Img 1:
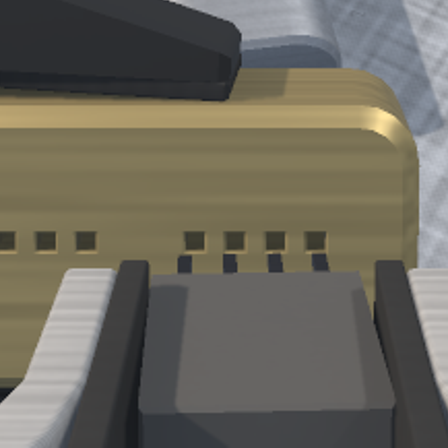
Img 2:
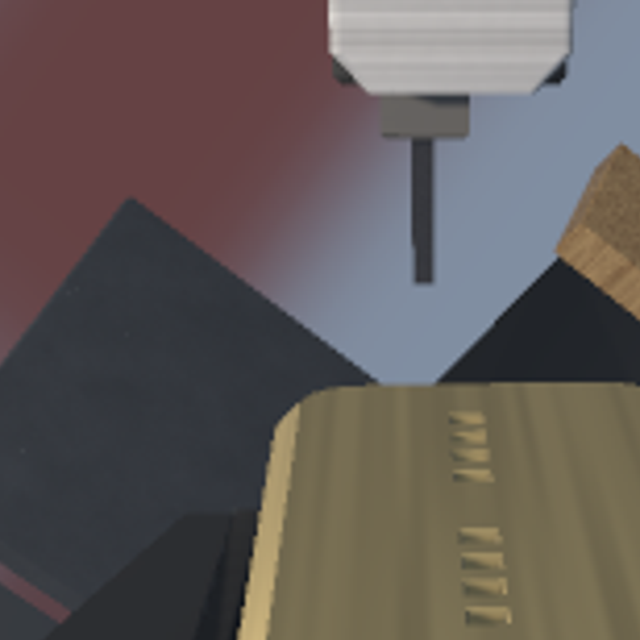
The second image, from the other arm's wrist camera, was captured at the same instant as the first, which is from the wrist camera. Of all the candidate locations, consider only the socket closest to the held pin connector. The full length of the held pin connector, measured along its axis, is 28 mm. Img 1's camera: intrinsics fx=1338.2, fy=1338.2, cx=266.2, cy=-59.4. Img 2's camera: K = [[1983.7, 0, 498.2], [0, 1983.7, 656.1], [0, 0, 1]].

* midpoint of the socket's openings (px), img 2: (469, 446)
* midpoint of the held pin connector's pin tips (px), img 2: (422, 263)
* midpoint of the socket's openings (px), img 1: (255, 242)
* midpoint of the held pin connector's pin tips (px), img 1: (252, 260)
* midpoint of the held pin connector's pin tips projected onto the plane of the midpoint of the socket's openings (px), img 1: (253, 214)

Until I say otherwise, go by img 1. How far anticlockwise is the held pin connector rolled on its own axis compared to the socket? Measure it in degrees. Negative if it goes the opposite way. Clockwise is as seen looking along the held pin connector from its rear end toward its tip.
0

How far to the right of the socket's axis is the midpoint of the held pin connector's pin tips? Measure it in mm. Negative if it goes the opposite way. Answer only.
-0.2
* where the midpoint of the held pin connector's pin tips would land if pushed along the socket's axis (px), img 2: (426, 447)

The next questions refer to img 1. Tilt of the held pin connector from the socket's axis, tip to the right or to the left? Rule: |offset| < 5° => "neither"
neither

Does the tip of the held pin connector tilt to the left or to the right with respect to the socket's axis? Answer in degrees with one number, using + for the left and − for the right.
3
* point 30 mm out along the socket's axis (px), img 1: (251, 406)
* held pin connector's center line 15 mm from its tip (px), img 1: (259, 345)

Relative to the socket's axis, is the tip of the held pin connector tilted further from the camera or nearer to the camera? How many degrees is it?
1° nearer
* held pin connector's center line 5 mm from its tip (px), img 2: (422, 172)

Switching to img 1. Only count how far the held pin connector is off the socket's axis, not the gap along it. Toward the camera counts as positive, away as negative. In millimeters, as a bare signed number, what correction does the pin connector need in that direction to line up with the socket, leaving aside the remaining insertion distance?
-2.5

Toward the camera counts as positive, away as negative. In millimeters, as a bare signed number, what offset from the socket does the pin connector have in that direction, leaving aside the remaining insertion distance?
2.5
